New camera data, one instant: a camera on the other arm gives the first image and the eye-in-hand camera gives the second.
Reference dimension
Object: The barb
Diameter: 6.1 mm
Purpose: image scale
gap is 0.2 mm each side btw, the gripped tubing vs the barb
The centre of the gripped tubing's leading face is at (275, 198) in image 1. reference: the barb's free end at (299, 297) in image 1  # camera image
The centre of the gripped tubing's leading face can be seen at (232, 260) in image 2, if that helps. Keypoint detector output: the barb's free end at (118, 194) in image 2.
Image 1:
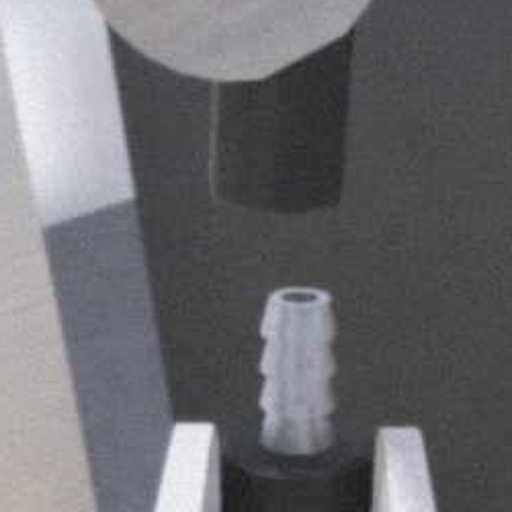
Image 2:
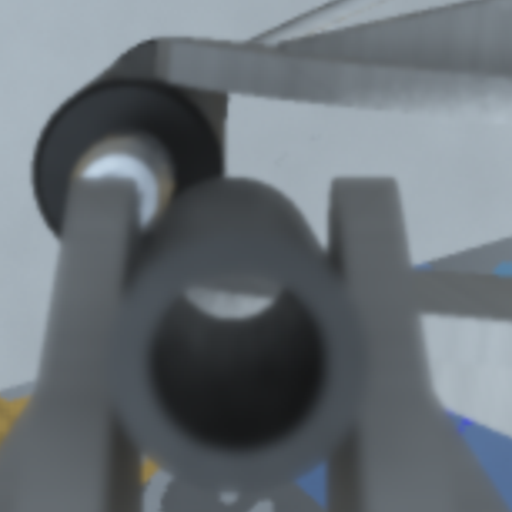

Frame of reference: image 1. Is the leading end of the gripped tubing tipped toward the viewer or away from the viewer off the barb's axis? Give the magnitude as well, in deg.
0.1 degrees toward

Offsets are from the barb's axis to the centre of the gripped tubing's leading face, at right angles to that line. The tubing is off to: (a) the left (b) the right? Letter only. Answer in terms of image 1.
a

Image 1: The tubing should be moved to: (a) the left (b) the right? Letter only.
b

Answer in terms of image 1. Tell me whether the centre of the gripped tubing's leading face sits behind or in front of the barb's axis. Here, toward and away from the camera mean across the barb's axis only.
in front

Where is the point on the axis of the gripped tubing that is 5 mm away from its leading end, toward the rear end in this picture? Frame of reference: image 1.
(279, 127)

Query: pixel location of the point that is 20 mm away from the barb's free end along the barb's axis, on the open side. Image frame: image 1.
(304, 33)

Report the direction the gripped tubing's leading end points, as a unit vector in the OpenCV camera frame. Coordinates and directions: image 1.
[-0.07, 0.92, 0.39]

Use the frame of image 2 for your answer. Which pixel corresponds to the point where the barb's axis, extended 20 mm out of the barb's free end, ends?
(97, 236)

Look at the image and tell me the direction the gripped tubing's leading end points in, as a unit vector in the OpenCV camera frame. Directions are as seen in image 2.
[-0.01, -0.04, 1.00]

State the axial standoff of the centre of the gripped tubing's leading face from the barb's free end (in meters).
0.0094

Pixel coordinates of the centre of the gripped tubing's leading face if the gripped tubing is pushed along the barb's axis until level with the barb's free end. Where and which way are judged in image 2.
(231, 238)

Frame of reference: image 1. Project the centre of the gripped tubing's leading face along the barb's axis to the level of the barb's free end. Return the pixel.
(274, 324)

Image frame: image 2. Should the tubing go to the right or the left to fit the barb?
It should go to the left.

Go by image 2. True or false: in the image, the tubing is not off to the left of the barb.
True
